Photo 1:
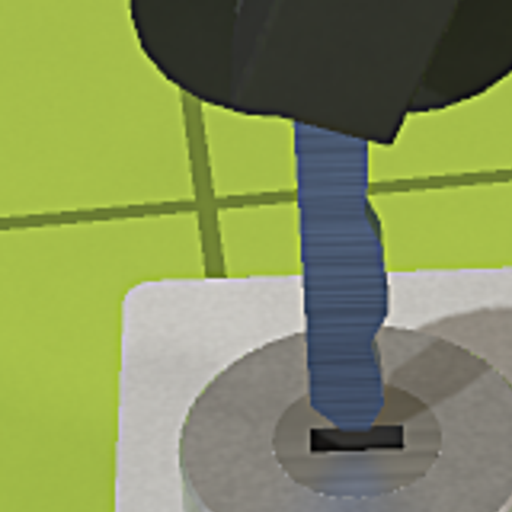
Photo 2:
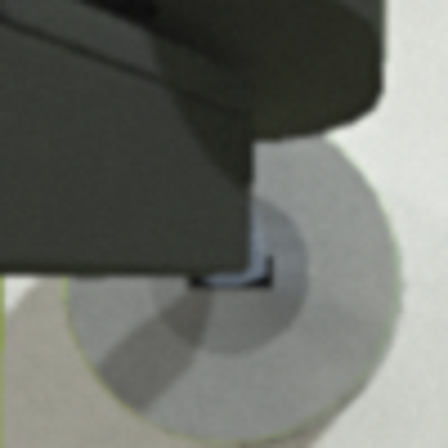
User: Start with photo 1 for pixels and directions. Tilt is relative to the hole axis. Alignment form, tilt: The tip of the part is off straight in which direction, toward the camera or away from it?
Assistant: The tip is off straight by 10° away from the camera.

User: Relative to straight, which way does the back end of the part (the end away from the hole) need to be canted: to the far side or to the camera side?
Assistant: Far side

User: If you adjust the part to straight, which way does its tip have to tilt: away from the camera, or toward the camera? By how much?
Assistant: Toward the camera, 10 degrees
